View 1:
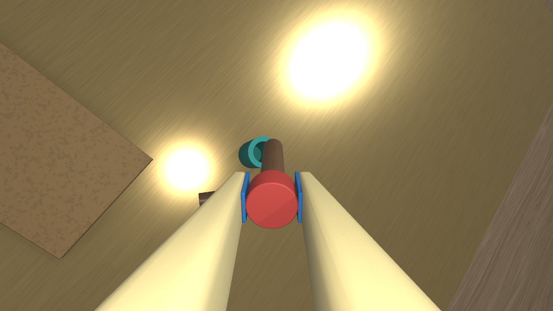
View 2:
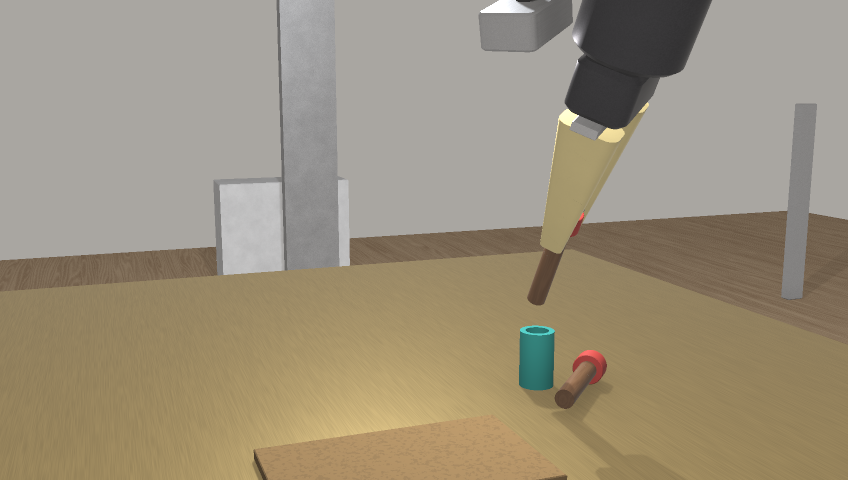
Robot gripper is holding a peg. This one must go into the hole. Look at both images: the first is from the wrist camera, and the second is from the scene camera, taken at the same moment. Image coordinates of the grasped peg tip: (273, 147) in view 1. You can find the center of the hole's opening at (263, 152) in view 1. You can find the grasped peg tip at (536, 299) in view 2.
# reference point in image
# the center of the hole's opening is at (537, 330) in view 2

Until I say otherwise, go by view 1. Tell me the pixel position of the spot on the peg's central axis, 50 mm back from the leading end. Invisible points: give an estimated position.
(272, 177)
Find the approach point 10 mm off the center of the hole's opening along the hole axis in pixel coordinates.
(267, 151)
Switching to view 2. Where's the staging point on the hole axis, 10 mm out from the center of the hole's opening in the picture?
(537, 317)
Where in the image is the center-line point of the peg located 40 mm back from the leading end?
(551, 256)
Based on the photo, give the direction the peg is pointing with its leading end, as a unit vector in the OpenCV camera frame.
[-0.19, 0.78, 0.59]
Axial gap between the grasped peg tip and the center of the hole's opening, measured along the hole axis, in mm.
23.0 mm
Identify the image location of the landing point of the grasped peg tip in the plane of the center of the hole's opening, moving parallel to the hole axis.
(535, 329)
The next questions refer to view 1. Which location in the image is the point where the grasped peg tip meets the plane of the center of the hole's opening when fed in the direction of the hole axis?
(264, 149)
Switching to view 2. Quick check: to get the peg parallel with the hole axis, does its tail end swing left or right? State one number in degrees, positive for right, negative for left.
-15
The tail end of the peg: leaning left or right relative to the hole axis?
Right
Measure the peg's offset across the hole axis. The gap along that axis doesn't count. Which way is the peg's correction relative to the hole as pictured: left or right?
Right
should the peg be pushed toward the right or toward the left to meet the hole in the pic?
toward the right
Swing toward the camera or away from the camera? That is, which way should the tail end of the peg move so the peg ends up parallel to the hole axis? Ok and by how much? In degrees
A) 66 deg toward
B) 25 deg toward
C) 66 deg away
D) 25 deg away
D
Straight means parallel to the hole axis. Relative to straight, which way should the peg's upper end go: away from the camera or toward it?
Its upper end should go away from the camera.
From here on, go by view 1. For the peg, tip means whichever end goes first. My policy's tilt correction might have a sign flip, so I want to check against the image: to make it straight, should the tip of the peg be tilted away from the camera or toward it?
The tip should be tilted toward the camera.
